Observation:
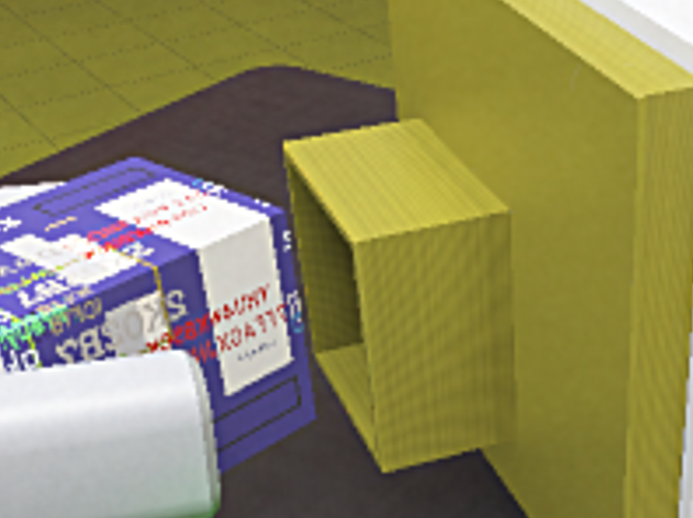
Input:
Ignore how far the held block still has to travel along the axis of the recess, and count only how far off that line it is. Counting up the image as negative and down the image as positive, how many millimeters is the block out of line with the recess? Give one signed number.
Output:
-6 mm

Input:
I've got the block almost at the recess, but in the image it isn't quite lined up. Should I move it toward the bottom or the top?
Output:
bottom

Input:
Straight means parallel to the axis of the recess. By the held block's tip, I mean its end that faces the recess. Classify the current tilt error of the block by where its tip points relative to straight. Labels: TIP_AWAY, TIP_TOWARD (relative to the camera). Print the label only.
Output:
TIP_AWAY

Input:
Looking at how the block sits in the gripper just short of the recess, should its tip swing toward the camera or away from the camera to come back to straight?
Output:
Its tip should swing 25° toward the camera.

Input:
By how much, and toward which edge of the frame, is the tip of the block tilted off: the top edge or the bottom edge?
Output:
11° toward the top edge
